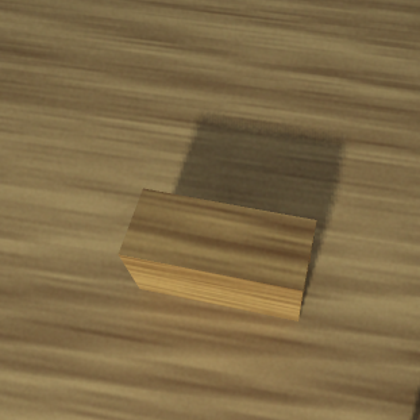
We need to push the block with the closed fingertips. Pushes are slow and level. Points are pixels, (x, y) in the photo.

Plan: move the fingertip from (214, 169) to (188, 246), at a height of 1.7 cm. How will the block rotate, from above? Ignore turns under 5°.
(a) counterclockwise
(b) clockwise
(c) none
a
